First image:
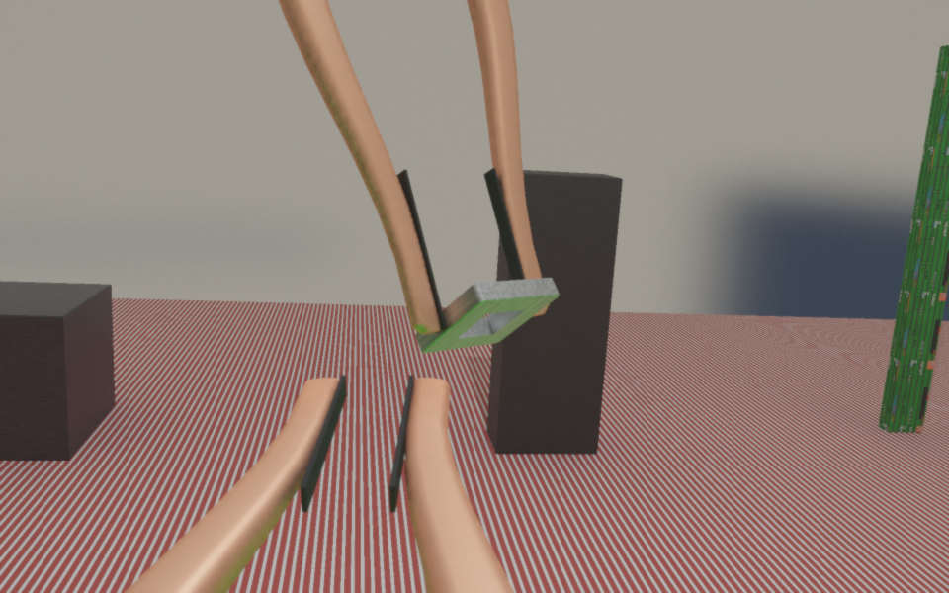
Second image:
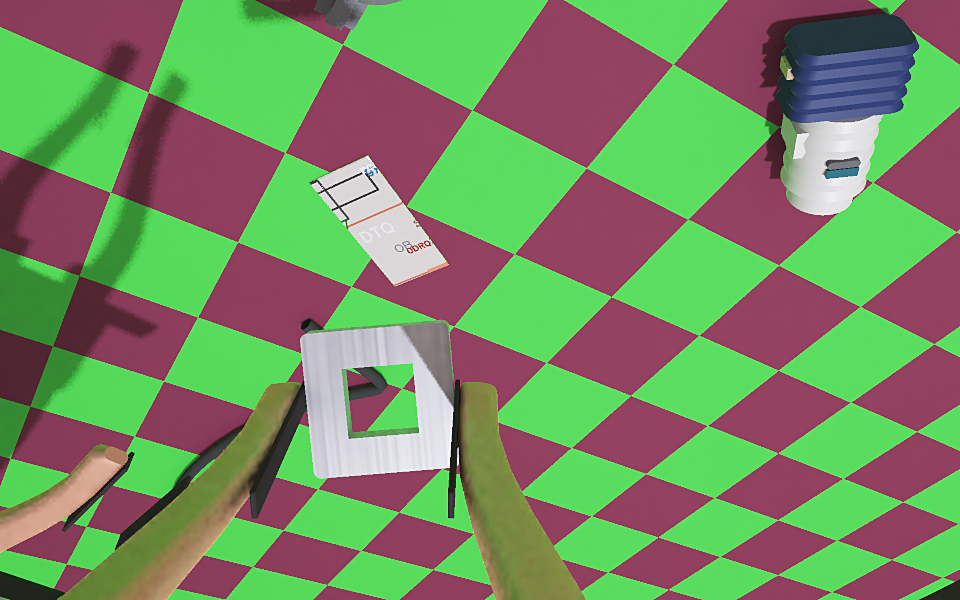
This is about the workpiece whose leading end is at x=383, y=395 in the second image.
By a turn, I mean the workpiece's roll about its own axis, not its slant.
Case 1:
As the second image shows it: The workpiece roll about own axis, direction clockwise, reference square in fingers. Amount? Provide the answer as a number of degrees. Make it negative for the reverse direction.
-4.8
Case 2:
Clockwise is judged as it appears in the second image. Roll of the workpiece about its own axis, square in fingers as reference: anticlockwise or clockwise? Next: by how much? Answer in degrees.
4.8° anticlockwise
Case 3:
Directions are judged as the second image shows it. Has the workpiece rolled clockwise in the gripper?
No
